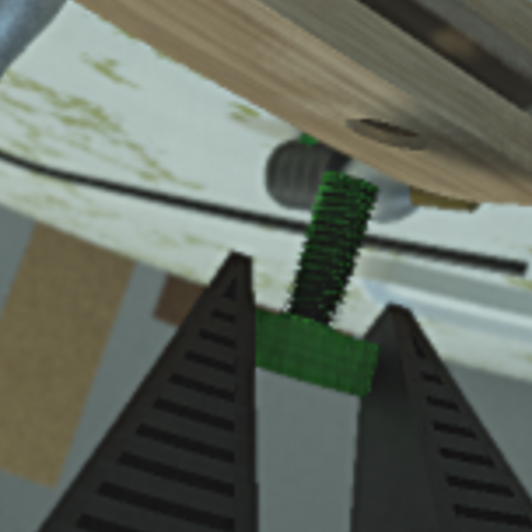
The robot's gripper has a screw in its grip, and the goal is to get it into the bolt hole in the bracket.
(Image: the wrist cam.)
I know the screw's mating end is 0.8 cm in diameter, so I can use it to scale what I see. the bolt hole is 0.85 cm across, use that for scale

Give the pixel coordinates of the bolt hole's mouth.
(387, 134)
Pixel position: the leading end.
(352, 181)
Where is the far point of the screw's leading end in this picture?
(351, 186)
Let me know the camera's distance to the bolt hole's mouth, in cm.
12.5 cm
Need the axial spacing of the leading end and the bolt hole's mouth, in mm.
6.6
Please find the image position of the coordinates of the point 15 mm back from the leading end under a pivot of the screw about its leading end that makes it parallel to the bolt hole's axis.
(318, 290)
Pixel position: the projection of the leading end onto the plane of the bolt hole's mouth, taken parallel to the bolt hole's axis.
(366, 134)
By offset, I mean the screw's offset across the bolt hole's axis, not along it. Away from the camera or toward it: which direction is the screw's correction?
Toward the camera.
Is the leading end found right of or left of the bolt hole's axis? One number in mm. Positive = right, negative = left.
-2.5
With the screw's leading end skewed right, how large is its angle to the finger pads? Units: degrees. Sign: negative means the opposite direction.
0
